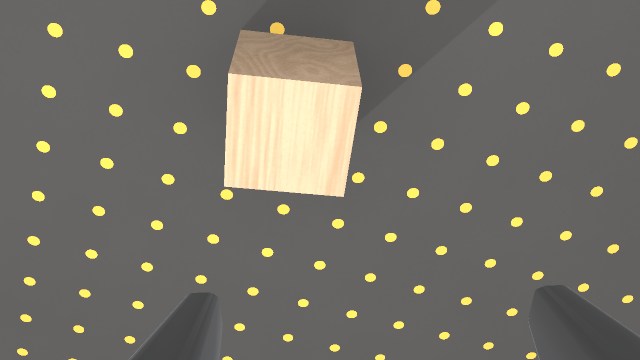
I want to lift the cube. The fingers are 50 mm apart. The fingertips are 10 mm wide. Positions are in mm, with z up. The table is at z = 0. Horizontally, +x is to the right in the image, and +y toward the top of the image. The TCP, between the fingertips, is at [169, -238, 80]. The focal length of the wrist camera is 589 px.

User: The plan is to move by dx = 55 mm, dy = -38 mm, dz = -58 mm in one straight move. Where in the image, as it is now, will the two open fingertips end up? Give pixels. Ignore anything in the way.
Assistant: [455, 255] and [633, 252]

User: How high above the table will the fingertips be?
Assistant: 22 mm

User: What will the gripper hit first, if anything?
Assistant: Nothing

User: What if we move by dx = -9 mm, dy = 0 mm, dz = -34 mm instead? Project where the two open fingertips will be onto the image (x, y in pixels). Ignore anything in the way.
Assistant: [198, 193] and [436, 189]

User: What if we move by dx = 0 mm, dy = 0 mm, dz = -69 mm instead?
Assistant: [252, 118] and [445, 115]

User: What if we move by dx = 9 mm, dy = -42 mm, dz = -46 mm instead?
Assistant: [290, 301] and [478, 297]

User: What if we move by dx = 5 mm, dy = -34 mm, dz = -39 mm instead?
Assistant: [273, 295] and [474, 290]

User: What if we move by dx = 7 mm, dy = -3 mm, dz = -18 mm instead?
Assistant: [270, 254] and [532, 249]

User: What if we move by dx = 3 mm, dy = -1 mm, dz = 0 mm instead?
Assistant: [243, 317] and [551, 310]

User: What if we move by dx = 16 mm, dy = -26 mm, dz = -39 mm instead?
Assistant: [316, 270] and [524, 266]
